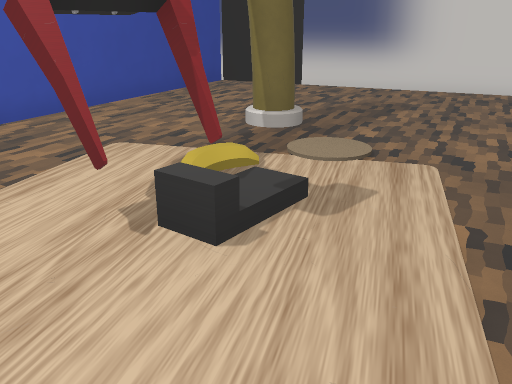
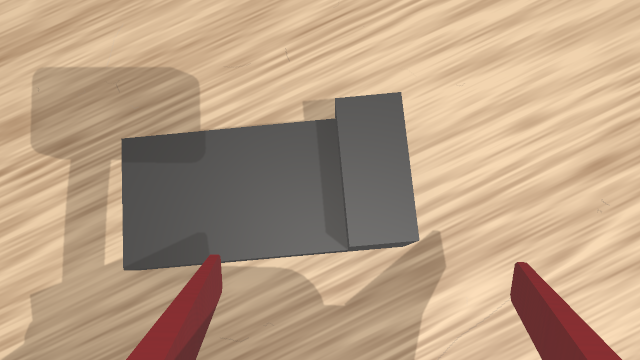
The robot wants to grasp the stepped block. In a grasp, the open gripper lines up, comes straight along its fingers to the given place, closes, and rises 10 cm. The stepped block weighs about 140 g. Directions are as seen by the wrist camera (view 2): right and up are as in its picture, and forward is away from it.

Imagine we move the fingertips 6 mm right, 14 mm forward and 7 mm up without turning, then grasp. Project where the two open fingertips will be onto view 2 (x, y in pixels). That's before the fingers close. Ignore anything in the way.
[244, 245] and [513, 252]

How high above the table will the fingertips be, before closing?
37 mm

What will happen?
It's held firmly, and lifts cleanly.

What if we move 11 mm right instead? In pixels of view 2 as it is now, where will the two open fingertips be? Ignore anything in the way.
[253, 271] and [544, 279]

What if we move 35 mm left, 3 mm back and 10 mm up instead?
[120, 244] and [414, 251]

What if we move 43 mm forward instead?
[240, 253] and [474, 259]
